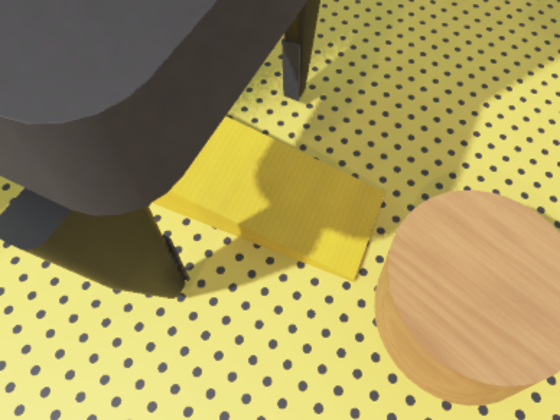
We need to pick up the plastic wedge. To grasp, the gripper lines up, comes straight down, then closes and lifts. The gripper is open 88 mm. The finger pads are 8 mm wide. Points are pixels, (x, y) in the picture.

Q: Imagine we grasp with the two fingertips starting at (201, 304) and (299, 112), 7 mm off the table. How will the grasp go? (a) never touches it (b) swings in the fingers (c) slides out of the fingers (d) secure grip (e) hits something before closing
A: d
